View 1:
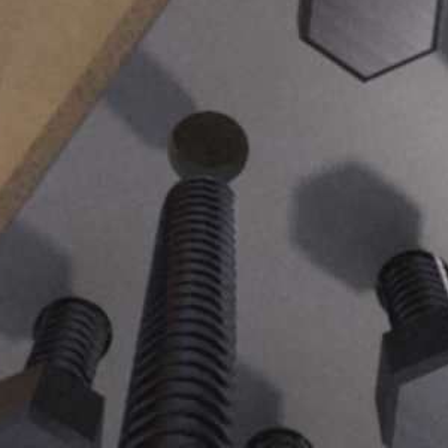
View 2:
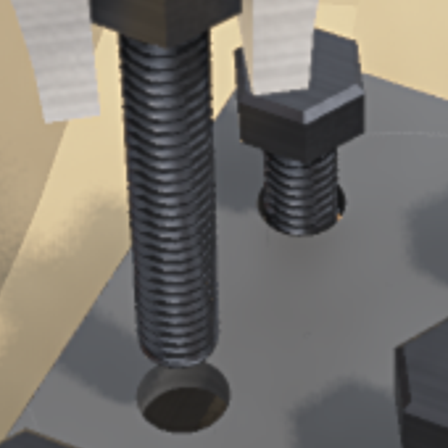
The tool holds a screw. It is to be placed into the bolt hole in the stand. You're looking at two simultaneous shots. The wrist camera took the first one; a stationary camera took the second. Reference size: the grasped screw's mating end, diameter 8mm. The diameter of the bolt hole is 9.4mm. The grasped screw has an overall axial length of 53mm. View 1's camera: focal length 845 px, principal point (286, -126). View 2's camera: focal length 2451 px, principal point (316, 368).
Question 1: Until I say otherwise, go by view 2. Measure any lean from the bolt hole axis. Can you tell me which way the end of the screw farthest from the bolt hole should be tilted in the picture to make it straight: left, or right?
Left

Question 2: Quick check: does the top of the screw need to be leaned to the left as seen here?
Yes.

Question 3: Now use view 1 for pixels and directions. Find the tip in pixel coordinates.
(200, 208)

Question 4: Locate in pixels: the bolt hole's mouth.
(208, 149)

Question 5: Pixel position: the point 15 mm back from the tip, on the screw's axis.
(191, 300)

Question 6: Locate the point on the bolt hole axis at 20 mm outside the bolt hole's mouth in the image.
(193, 247)

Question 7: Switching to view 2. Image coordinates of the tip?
(178, 338)

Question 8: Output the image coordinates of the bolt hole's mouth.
(183, 395)

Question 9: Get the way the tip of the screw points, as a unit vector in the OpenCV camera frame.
[-0.02, 0.60, 0.80]

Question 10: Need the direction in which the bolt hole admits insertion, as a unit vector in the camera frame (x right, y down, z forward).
[0.01, 0.60, 0.80]

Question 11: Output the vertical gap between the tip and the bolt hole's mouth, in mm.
11 mm

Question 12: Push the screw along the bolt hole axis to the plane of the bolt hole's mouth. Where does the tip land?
(184, 405)

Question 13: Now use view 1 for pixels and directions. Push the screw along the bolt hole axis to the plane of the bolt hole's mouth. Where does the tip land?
(207, 159)

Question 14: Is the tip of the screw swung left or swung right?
It's swung left.

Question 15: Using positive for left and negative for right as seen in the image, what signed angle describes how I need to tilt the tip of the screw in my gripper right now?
-2°
